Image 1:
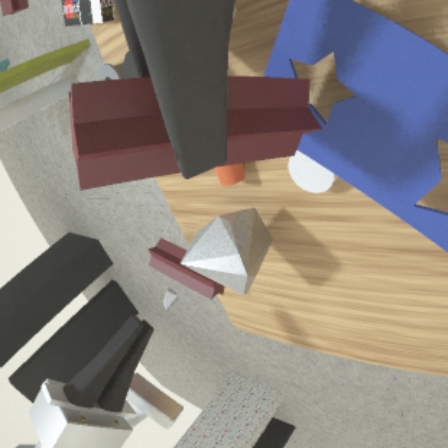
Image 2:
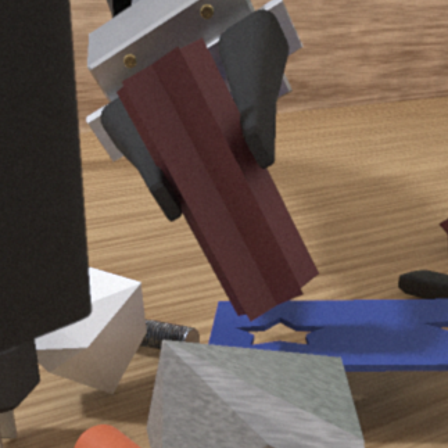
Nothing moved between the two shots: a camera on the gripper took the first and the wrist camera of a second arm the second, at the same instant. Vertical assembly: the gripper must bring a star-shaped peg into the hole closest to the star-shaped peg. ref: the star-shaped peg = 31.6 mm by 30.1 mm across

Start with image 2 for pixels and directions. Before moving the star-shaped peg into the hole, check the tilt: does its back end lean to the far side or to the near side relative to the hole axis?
Far side
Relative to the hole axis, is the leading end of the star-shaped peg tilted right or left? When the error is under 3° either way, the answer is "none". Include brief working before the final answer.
Leading end at [277, 298]
50 mm back along its center line: [206, 161]
If it were straight, that would be at [278, 141]
The difference has a component of 73.0 px left
At about 3.16 px/mm, that's 73.0 / 3.16 = 23.1 mm
Its back end leans asin(23.1 / 50) = 28° that way, so its leading end points right
Answer: Right
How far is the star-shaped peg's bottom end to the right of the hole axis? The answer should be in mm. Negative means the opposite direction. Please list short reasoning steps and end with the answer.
Leading end at [277, 298], hole at [279, 331]
Gap along the axis ≈ 14.7 mm
Pushed straight in, it lands at [277, 340]
Its miss has a component of 2.3 px left
Scale that way ≈ 2.84 px/mm
Offset = 2.3 / 2.84 = 0.8 mm
Answer: -0.8
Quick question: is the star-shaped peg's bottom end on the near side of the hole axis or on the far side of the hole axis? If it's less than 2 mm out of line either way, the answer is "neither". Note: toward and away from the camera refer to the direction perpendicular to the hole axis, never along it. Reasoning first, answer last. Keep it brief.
Image 2: leading end at [277, 298], hole at [279, 331]
Image 1: leading end at [293, 114], hole at [317, 87]
Let g be the gap along the axis, d the offset away from image 2's camera, and s the offset to the right in image 2
s ≈ -0.8 mm
In image 2 it looks 11.1 mm out along the axis: 0.95 g + 0.31 d = 11.1
In image 1 it looks 14.1 mm out along the axis: 0.46 g - 0.78 d - 0.43 s = 14.1
Solving: g = 14.6 mm, d = -9.0 mm
Answer: Near side
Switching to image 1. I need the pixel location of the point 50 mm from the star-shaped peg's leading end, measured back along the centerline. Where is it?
[172, 122]
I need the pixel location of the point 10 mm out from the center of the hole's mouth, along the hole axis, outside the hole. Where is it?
[308, 93]
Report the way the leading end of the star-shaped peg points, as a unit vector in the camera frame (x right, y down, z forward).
[0.82, -0.19, 0.55]
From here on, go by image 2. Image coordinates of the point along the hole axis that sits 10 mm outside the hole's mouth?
[280, 304]
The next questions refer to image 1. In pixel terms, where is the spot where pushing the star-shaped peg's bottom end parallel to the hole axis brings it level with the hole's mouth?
[308, 103]
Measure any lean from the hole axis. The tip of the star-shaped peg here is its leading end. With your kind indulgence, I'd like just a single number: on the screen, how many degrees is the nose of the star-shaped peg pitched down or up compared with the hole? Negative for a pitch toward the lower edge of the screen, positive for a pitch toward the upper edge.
-11°
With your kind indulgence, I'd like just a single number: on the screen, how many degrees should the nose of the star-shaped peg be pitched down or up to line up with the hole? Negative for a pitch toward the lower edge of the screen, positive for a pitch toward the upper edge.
+11°
